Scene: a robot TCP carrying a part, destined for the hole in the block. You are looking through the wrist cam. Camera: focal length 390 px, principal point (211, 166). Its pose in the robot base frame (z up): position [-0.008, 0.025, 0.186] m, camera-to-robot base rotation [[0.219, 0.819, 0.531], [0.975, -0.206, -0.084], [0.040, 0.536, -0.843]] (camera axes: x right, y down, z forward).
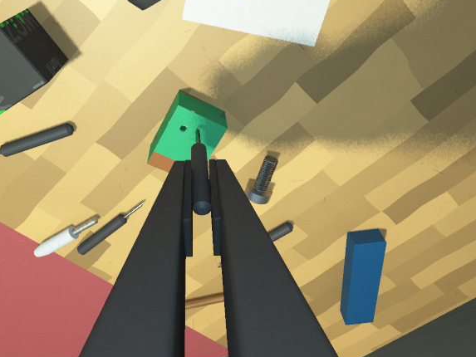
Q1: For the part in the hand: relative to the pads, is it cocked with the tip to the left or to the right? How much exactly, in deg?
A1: 1° left
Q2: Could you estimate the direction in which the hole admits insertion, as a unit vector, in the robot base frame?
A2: [0.00, 0.00, -1.00]
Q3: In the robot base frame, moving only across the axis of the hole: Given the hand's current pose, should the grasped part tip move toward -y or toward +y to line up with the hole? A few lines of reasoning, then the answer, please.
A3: Move to the right ≈ -6.6 mm, along [0.25, 0.97, 0.00]
Move further from the camera ≈ 1.4 mm, along [0.97, -0.25, 0.00]
y: -6.6 × 0.97 + 1.4 × -0.25 = -6.8 mm
So: -y
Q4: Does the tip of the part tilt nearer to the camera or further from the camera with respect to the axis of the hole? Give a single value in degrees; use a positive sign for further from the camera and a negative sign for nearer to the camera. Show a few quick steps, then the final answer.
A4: If it were straight, the part would be seen about 27° from end-on
It's seen about 30° from end-on
Its tail end leans 30 - 27 = 3° further from the camera, so its tip points nearer to the camera
So: -3
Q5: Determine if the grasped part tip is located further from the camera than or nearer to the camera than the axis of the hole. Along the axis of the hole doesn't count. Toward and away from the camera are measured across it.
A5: Nearer
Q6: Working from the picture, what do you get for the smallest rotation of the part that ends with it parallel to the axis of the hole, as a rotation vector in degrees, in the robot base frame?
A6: [0, -3, 0]
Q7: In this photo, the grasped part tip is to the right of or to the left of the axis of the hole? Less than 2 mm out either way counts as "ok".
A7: Right
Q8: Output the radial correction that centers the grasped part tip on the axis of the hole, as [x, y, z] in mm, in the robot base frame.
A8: [-0.3, -6.7, 0.0]
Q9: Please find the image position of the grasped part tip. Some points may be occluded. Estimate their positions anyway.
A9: (197, 128)
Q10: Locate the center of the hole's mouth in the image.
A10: (183, 129)
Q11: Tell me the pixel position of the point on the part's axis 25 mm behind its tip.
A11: (199, 158)
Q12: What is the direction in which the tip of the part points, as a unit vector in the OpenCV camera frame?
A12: [-0.06, -0.58, 0.81]
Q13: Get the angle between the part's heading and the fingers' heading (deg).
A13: 5
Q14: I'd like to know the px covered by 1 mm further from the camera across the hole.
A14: 1.9
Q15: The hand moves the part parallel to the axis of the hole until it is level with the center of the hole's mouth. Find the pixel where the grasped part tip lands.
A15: (197, 126)
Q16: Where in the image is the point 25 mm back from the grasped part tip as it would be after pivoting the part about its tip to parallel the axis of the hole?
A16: (198, 155)
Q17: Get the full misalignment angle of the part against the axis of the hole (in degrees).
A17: 3
